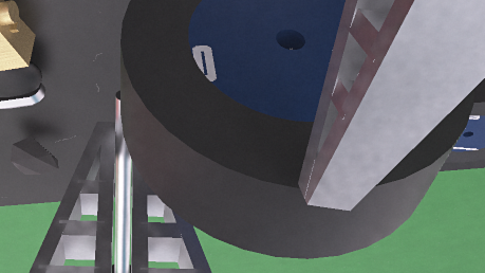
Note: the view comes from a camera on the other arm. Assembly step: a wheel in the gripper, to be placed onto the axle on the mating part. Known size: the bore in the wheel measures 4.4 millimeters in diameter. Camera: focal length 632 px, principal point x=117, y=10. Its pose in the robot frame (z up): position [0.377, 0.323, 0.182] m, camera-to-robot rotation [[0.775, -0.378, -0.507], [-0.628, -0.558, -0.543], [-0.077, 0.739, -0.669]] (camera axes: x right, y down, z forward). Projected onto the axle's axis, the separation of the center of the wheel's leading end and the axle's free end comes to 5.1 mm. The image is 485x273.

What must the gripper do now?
Tilt the wheel's tail end 11° away from the viewer, pivoting on its leading end. Move the wheel 26.5 mm to the left and 7.4 mm away from the viewer. Then push it straight on.
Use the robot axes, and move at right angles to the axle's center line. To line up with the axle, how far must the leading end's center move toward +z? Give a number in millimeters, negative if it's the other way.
-9.1
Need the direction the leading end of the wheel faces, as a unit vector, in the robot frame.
[-0.62, -0.78, 0.09]
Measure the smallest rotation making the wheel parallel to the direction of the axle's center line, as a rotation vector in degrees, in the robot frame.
[-9, 7, 0]
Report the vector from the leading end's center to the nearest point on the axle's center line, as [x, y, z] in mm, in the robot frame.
[-21.9, 13.8, -9.1]
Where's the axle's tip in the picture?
x=124, y=95
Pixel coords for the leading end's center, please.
x=271, y=115
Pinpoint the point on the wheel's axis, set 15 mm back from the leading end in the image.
x=286, y=55
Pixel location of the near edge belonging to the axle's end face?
x=123, y=101
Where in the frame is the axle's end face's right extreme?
x=133, y=96
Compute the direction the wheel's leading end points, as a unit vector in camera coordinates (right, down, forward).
[0.01, 0.73, 0.68]
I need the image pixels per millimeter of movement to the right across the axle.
5.2
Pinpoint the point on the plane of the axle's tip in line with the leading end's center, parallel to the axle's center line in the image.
x=267, y=137
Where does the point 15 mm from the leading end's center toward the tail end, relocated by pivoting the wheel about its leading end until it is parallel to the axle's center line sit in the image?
x=283, y=43
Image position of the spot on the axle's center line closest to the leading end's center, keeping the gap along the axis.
x=125, y=74
